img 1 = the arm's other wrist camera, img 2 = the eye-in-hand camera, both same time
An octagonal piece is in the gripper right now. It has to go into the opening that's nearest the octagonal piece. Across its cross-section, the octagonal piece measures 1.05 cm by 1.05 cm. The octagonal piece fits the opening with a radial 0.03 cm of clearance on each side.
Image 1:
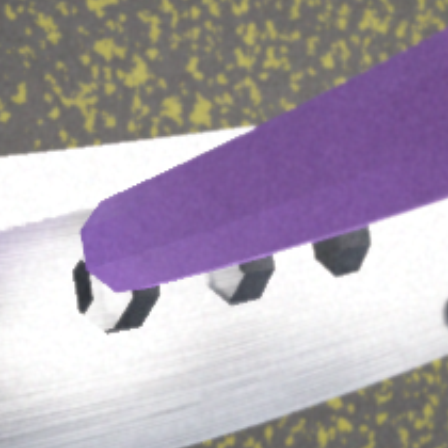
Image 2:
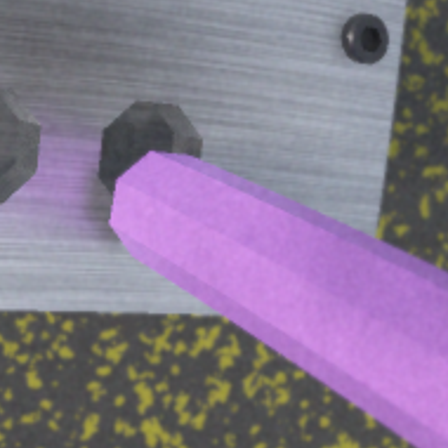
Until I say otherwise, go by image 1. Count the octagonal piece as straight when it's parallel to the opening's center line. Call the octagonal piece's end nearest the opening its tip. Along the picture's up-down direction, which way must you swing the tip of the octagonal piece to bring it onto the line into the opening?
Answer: Upward

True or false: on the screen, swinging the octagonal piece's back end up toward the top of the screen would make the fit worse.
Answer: True

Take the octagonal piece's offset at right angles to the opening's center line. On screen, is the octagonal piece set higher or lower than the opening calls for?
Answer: higher

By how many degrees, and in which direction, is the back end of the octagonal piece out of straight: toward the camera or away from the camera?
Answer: 3.0°, toward the camera

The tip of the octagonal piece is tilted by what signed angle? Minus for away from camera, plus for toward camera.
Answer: -3.0°
